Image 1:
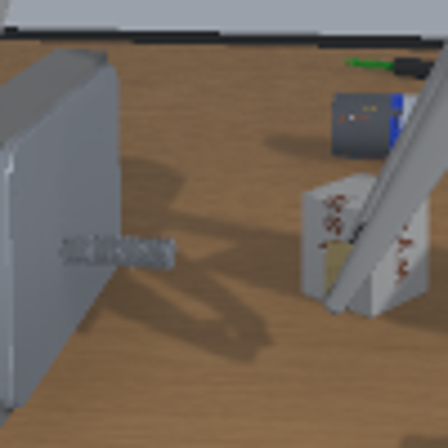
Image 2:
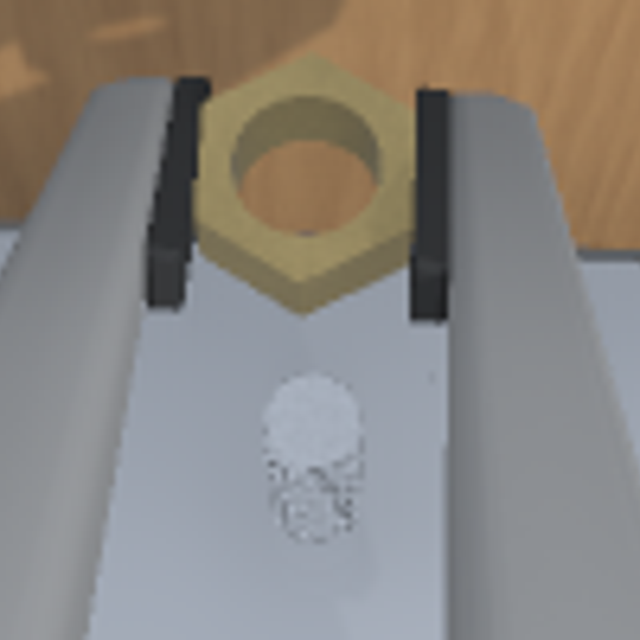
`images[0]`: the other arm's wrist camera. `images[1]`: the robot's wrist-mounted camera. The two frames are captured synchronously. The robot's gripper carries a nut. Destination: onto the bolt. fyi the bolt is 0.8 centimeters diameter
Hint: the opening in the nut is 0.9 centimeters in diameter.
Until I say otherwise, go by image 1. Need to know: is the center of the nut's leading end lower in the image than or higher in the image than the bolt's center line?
Lower
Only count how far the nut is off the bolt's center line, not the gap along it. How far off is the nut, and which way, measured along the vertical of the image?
3 mm toward the bottom
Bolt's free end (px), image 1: x=173, y=253
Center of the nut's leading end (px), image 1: x=326, y=270
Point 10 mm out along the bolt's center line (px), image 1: x=211, y=255
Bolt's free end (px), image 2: x=311, y=419
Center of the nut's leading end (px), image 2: x=308, y=206
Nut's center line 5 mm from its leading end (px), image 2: x=306, y=176
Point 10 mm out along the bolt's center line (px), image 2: x=310, y=383
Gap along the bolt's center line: 40 mm
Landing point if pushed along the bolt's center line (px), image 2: x=316, y=386
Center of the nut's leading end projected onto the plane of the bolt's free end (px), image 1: x=173, y=264
